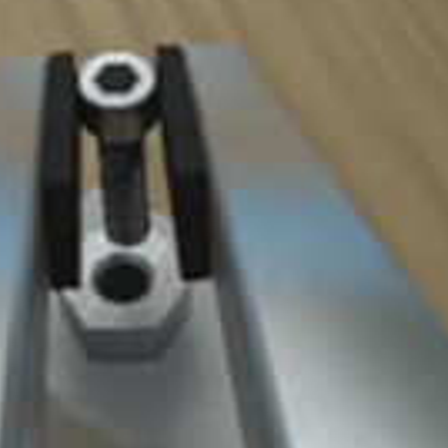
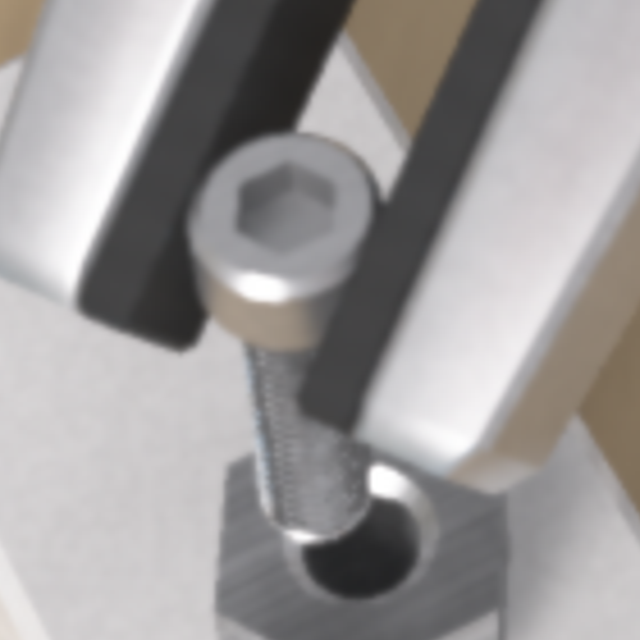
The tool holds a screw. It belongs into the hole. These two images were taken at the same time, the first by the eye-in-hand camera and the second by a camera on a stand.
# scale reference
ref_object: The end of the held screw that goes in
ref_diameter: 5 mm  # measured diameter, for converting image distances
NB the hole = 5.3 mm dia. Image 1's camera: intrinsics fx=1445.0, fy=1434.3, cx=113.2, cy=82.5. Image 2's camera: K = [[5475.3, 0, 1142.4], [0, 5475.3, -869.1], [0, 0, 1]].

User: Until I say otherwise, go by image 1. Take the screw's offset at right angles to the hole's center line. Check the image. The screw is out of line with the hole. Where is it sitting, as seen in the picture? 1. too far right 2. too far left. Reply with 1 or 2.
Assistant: 1
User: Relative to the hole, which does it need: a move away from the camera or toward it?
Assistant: toward
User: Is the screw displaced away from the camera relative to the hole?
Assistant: Yes
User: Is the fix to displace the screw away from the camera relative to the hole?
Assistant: No
